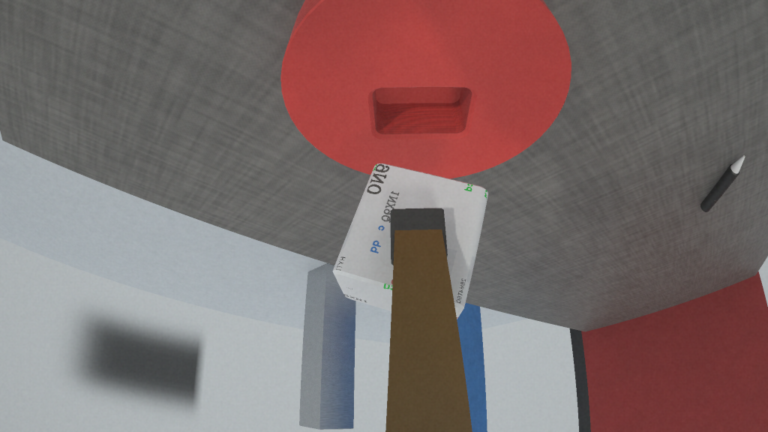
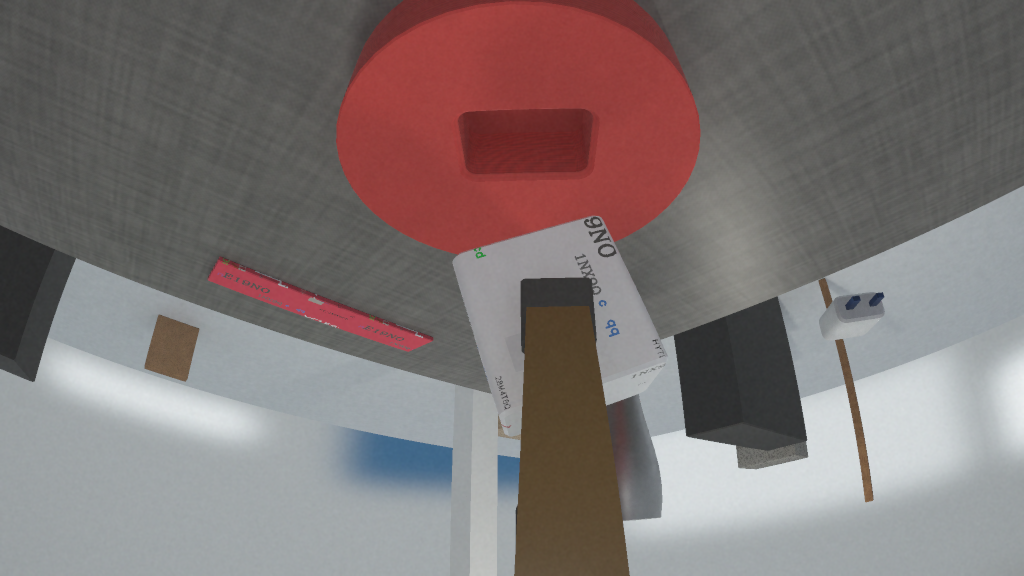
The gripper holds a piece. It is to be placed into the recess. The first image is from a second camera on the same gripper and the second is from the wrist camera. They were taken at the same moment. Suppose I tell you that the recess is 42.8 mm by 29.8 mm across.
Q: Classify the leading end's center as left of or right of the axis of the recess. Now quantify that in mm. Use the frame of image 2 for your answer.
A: Left, 0.1 mm

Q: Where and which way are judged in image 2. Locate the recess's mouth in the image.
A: (526, 147)

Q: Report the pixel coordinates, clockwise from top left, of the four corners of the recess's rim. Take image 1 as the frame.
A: (371, 91), (473, 90), (464, 136), (376, 137)

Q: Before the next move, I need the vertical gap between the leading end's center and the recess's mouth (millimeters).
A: 43.2 mm

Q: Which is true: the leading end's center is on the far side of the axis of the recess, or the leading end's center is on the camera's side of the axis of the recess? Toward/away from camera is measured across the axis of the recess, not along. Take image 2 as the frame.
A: Far side

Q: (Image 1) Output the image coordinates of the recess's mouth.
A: (422, 114)

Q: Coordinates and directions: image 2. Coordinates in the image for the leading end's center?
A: (528, 259)

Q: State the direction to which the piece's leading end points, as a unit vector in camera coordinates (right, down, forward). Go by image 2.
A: [-0.30, -0.84, 0.46]

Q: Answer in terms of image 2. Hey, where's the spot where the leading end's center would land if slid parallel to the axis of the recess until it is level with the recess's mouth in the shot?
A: (526, 149)

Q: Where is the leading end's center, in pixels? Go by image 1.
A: (429, 195)

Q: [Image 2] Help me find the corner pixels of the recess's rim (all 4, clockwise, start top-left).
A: (456, 116), (594, 112), (587, 175), (466, 178)

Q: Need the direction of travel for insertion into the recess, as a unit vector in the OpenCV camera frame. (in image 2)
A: [0.00, -0.88, 0.48]

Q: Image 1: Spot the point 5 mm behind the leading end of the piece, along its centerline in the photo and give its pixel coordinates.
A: (426, 206)

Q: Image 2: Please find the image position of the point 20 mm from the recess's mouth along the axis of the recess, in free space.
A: (527, 193)

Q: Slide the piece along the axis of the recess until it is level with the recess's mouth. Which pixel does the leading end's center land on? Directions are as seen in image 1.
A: (422, 112)

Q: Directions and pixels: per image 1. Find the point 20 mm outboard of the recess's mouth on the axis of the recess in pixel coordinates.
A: (425, 149)
